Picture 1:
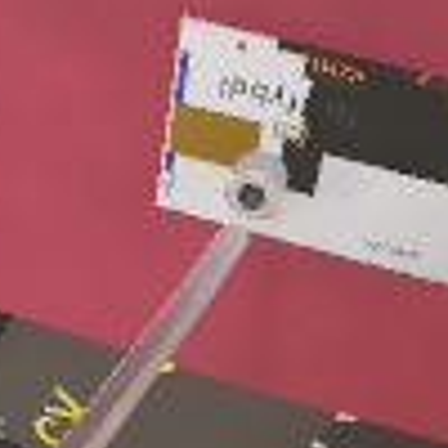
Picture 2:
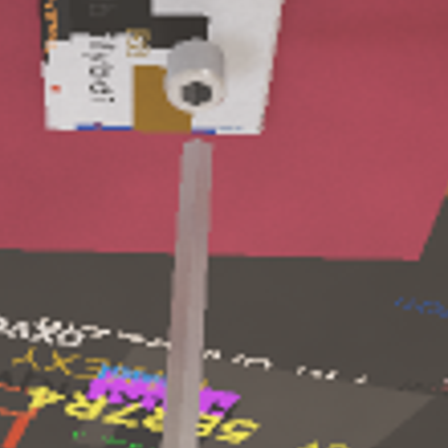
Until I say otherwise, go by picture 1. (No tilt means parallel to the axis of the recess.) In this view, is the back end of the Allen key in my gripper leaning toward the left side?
Yes
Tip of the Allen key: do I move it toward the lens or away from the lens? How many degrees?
Toward the lens, 2°
